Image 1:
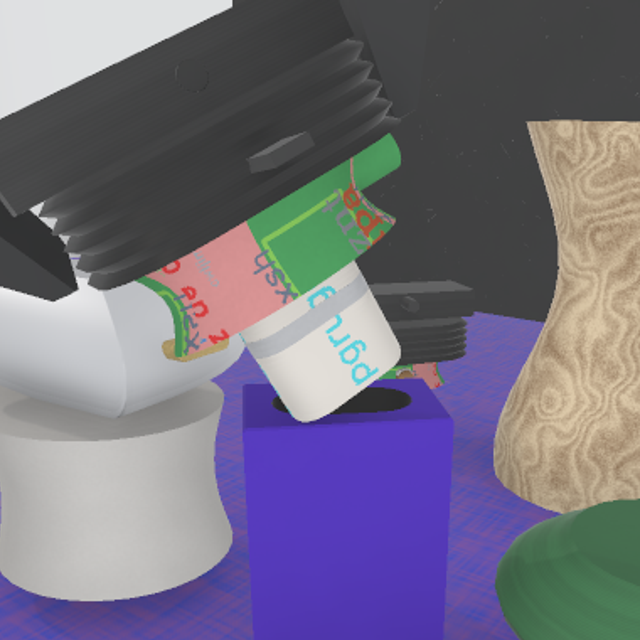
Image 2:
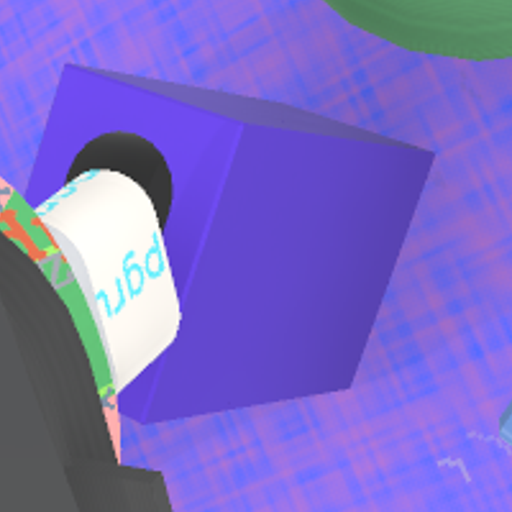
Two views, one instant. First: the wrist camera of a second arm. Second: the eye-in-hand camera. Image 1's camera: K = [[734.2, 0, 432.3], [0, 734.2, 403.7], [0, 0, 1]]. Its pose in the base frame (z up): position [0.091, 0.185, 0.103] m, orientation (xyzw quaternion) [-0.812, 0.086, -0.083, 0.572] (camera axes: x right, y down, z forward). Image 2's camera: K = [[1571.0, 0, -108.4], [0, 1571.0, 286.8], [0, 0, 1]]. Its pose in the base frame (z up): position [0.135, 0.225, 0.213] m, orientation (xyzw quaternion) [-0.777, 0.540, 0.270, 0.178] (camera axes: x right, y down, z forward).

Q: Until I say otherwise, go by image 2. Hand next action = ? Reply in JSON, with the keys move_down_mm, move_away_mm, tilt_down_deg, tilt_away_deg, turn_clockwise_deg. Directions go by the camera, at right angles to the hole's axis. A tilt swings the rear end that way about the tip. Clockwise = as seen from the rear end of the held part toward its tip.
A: {"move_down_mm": -1.9, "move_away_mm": 6.1, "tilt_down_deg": -28, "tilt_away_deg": -8, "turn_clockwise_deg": 19}
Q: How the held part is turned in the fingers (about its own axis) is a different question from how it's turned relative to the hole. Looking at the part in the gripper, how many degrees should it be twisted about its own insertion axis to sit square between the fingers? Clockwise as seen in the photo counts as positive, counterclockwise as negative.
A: 22.0°
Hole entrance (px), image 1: (343, 400)
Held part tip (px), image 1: (349, 384)
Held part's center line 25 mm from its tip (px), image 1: (271, 252)
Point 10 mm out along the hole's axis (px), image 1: (342, 345)
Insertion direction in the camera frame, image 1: [-0.04, 0.94, 0.33]
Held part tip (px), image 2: (128, 258)
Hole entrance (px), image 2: (102, 240)
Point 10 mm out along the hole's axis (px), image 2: (54, 239)
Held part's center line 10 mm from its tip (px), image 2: (75, 303)
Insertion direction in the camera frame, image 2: [0.61, -0.02, 0.79]
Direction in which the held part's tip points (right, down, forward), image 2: [0.64, -0.47, 0.61]
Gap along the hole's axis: 5.0 mm
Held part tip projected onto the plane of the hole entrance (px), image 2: (150, 257)
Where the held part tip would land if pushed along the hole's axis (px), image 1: (349, 412)
